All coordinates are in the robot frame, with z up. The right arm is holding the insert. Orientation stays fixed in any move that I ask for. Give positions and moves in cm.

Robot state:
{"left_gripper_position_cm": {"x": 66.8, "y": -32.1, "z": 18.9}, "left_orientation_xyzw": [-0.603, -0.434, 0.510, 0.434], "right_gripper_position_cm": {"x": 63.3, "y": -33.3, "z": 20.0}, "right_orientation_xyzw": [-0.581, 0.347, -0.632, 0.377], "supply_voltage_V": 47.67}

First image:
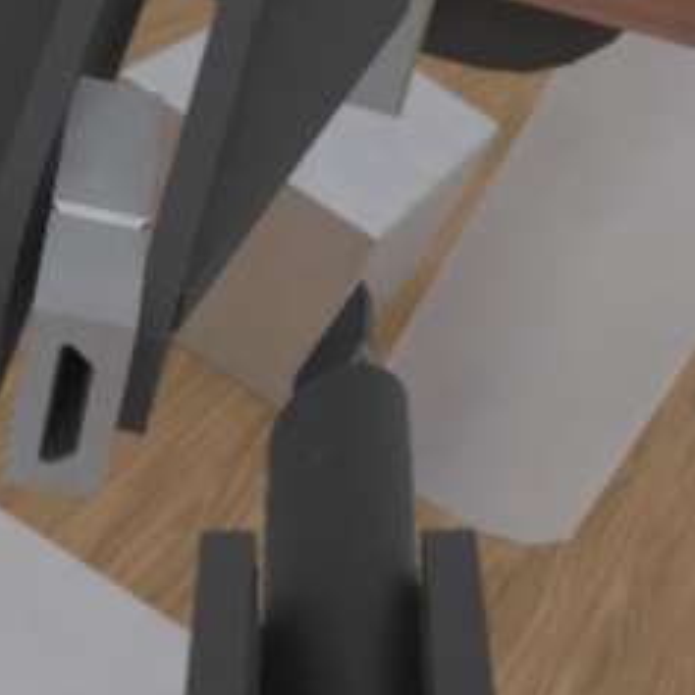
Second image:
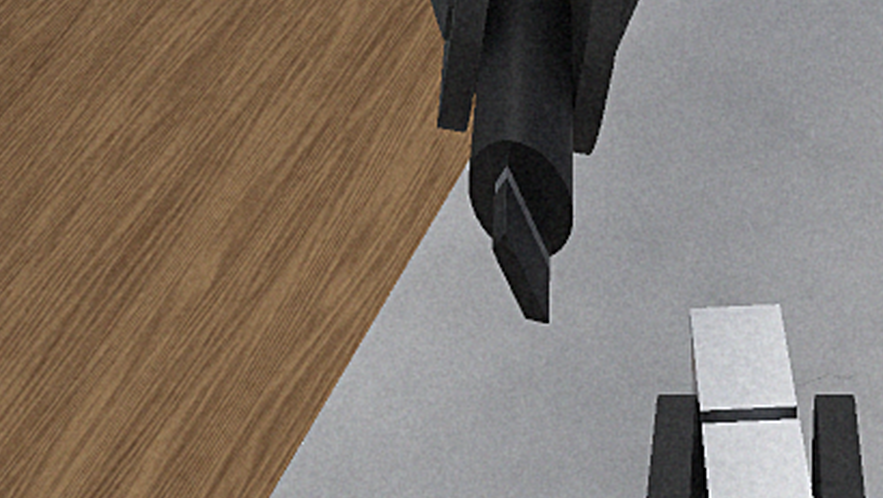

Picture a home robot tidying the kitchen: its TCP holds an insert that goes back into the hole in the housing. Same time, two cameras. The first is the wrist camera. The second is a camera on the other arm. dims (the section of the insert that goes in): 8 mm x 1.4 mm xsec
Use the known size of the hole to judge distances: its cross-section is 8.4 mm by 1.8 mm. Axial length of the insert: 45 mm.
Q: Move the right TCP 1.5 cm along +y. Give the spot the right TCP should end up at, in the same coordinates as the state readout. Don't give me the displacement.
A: {"x": 63.3, "y": -31.8, "z": 20.0}
